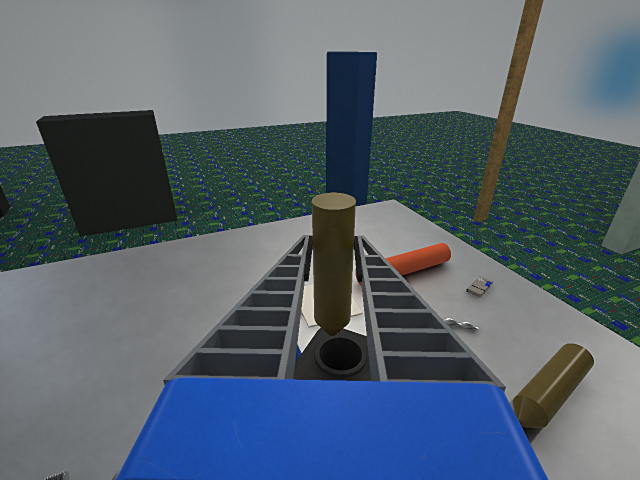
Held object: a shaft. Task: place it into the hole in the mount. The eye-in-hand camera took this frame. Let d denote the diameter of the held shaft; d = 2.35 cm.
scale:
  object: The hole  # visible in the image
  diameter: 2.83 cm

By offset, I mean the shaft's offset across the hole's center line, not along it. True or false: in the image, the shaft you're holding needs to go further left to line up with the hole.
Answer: False
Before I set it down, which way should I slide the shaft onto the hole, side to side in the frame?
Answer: Right
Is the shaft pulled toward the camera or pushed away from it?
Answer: pushed
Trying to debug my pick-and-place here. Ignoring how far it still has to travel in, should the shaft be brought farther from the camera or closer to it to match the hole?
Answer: Closer
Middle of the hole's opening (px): (340, 353)
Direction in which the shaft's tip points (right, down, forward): [0.00, 0.87, 0.49]
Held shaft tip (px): (332, 333)
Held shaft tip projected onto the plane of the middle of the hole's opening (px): (331, 345)
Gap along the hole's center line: 11 mm
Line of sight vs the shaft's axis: 46°
